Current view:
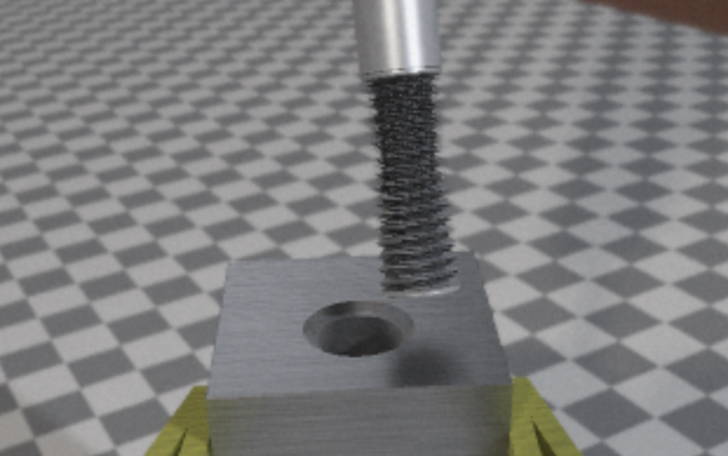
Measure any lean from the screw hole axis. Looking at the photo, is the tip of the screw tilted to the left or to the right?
To the right.
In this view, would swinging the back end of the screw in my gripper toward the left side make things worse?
Yes
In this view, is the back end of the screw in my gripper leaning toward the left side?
Yes
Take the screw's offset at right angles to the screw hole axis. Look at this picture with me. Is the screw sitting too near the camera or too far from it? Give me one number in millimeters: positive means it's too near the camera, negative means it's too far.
+1.6 mm
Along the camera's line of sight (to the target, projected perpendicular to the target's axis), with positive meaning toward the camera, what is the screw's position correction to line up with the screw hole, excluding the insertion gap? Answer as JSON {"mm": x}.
{"mm": -1.6}
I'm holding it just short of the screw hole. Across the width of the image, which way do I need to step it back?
To the left.
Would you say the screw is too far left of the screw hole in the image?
No
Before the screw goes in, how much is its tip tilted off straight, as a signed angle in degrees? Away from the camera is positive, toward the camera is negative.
-20°
